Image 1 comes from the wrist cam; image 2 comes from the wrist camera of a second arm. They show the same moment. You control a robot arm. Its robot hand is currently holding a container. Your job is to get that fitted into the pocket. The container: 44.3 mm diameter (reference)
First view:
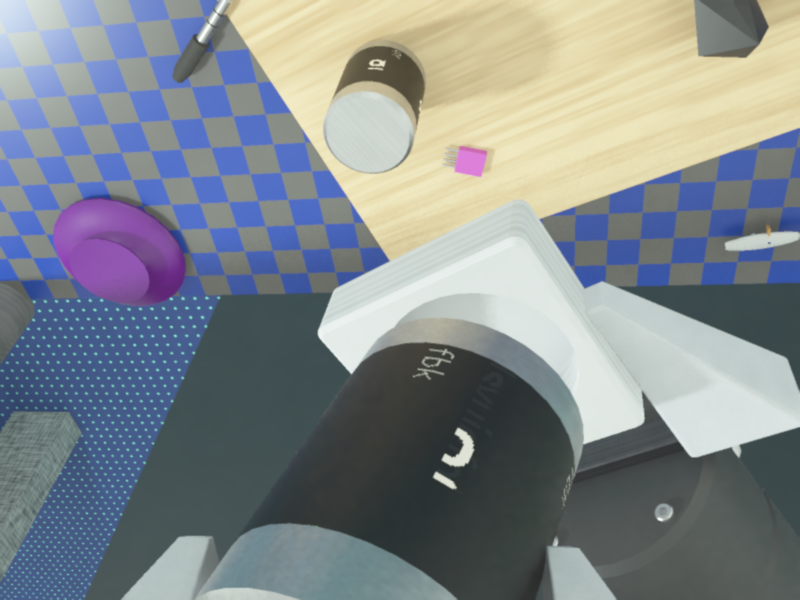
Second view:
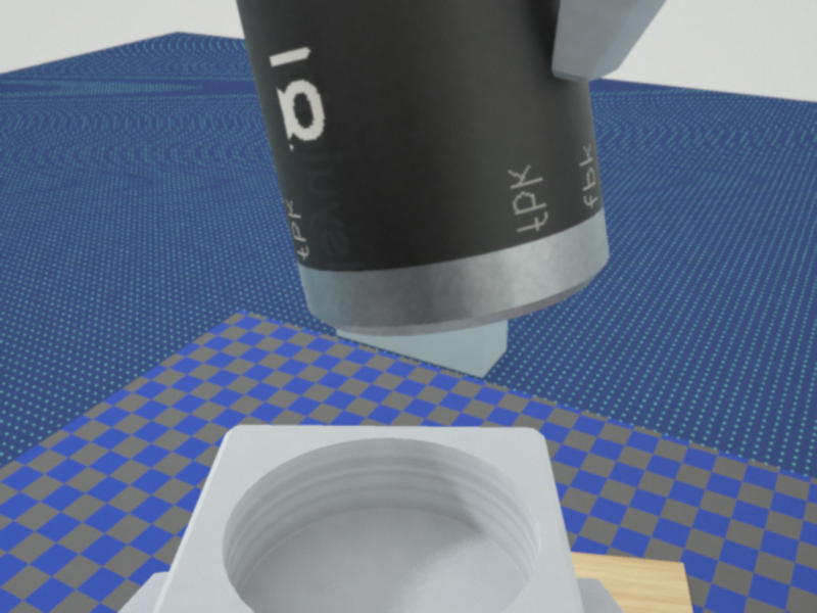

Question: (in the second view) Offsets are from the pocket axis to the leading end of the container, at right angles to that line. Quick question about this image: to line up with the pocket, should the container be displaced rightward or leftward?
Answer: It should be displaced leftward.
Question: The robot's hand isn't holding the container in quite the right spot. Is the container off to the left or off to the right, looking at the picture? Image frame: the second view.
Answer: It's off to the right.
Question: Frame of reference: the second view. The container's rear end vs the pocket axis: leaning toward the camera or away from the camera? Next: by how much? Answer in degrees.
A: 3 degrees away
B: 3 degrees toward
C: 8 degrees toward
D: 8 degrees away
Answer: D
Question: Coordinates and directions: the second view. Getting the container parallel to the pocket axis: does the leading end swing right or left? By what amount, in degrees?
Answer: 11 degrees left
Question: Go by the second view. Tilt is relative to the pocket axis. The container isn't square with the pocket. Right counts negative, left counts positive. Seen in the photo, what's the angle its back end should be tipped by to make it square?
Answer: -11°
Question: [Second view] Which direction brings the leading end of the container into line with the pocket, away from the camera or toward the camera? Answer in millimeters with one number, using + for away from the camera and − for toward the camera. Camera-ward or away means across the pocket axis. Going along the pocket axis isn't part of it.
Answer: -15.7
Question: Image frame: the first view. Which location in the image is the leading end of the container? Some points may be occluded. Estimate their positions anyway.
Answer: (470,407)
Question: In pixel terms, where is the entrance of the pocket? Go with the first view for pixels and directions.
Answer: (478,371)
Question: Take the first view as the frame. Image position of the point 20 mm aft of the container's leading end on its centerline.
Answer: (432,482)
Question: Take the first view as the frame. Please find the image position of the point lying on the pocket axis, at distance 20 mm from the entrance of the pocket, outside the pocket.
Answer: (470,433)
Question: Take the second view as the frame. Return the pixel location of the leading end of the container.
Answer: (458,287)
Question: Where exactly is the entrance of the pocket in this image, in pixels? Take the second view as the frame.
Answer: (382,526)
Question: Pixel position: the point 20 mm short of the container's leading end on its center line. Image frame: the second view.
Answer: (433,153)
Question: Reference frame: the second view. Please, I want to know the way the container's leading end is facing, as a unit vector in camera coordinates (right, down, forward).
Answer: [0.19, 0.94, 0.28]
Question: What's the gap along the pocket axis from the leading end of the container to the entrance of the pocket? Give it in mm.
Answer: 31.4 mm
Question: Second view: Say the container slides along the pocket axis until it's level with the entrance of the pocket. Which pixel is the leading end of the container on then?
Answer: (453,463)
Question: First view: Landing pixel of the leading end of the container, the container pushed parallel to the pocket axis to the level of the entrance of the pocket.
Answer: (483,307)
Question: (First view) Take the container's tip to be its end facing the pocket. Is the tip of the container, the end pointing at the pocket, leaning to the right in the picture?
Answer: Yes
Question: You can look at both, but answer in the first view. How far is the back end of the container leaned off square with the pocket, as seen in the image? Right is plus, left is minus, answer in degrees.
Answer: -14°
